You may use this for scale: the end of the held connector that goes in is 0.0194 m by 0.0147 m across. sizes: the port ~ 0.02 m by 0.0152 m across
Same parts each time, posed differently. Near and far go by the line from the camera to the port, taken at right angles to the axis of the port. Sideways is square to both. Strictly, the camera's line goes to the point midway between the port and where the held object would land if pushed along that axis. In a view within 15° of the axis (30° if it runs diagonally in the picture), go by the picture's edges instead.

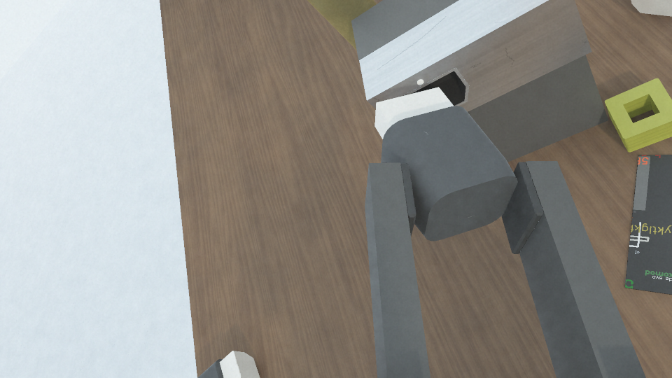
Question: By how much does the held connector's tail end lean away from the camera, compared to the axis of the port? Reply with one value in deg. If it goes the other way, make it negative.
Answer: -5
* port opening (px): (435, 98)
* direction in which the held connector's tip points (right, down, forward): [-0.33, -0.72, 0.61]

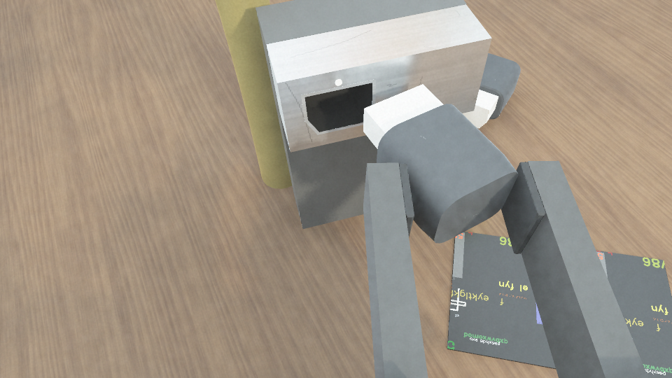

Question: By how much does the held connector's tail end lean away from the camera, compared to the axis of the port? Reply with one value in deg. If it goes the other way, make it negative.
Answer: 5
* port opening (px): (340, 109)
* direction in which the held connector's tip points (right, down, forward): [-0.49, -0.70, 0.53]

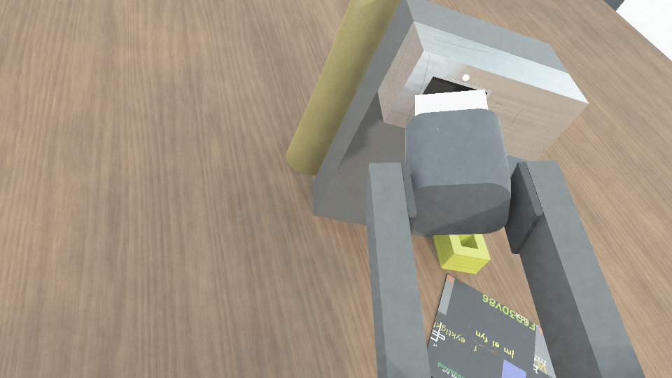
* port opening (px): (448, 103)
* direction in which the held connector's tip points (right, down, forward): [0.10, -0.74, 0.66]

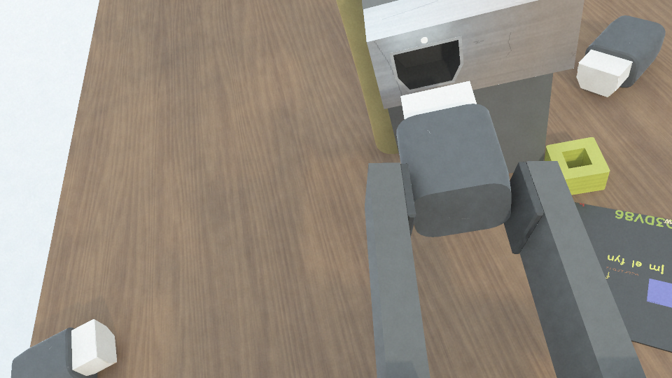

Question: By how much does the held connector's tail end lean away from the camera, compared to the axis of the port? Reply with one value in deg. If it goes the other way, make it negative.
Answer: 0
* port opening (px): (428, 67)
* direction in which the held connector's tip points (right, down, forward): [-0.02, -0.79, 0.62]

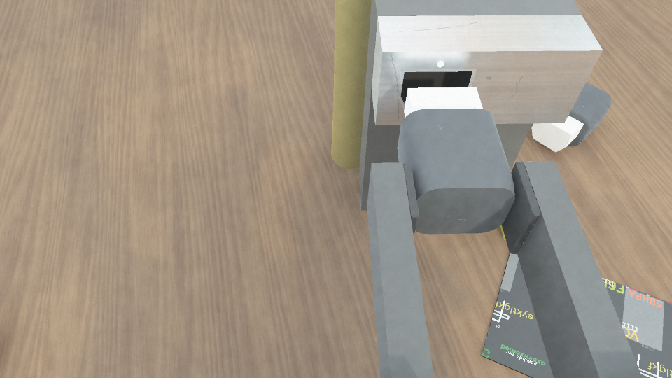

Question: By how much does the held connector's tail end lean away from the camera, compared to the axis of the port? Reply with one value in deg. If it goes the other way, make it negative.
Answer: 0
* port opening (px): (434, 91)
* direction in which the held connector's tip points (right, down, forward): [-0.02, -0.79, 0.62]

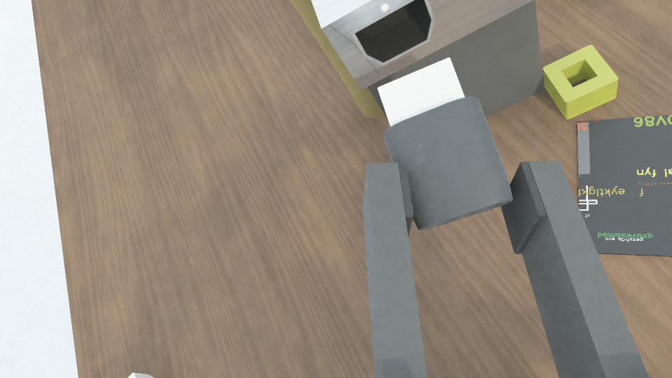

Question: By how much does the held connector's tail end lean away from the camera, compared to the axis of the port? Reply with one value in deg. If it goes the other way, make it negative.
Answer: 20
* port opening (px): (396, 33)
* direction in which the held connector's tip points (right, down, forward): [-0.29, -0.94, 0.18]

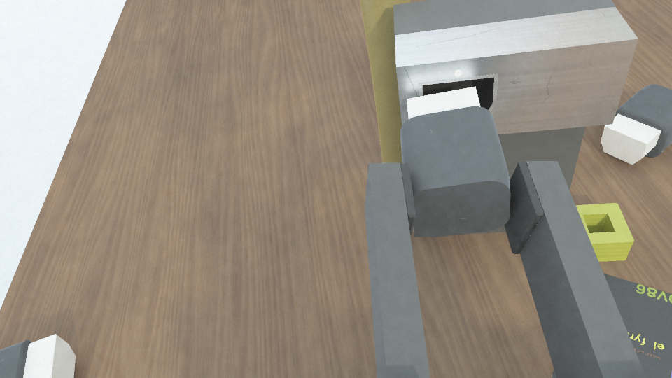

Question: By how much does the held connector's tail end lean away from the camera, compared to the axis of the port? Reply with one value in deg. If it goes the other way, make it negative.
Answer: 2
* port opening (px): (457, 102)
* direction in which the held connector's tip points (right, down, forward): [0.04, -0.75, 0.67]
